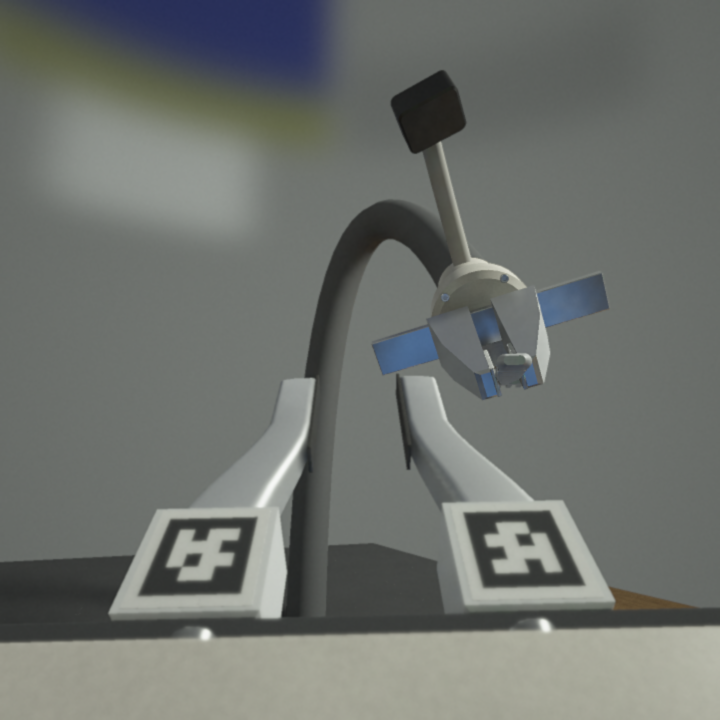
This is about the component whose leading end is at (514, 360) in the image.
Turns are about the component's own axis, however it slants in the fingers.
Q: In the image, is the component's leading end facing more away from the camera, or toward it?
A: toward

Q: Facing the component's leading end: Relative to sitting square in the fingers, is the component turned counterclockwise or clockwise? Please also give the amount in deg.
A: 14° clockwise
